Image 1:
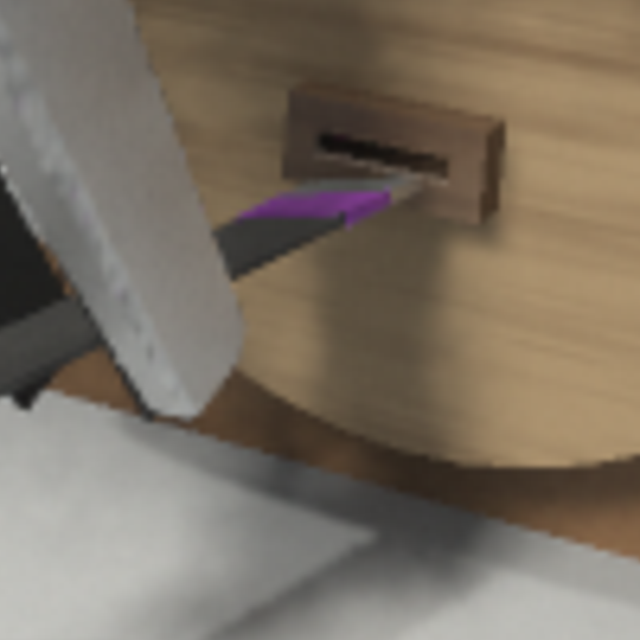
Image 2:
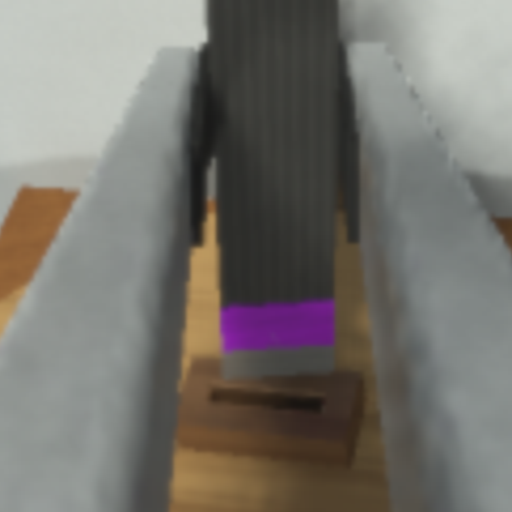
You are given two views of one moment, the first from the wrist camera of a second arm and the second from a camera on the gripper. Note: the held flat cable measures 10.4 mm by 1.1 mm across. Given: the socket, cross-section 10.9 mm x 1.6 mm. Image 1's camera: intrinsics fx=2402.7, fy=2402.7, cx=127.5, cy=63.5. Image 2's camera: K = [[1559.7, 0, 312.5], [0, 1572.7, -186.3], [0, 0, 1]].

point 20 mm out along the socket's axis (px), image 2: (222, 256)
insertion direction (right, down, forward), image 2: [0.17, 0.81, 0.56]
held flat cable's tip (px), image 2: (278, 370)
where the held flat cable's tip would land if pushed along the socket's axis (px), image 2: (280, 377)
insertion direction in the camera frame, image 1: [0.49, -0.22, 0.84]
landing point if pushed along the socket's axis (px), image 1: (369, 182)
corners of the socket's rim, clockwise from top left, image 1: (318, 133), (447, 161), (445, 180), (317, 152)
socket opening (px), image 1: (381, 156)
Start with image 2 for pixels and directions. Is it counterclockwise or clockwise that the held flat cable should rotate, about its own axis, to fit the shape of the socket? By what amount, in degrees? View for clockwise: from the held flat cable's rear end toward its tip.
17° clockwise
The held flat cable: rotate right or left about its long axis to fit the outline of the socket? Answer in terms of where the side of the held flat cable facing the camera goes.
left
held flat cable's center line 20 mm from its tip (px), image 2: (275, 224)
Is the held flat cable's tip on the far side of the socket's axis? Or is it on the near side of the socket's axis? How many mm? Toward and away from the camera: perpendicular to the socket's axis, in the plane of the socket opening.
1.6 mm to the far side
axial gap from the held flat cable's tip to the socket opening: 1.0 mm
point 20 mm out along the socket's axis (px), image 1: (268, 227)
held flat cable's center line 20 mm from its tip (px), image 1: (208, 261)
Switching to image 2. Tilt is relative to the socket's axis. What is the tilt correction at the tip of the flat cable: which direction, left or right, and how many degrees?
Right, 10°
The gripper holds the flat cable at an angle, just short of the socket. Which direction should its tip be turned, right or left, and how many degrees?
Right, 10 degrees
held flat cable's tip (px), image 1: (364, 185)
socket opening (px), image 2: (266, 397)
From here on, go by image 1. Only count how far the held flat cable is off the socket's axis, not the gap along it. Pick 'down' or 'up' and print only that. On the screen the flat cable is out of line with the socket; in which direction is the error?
down
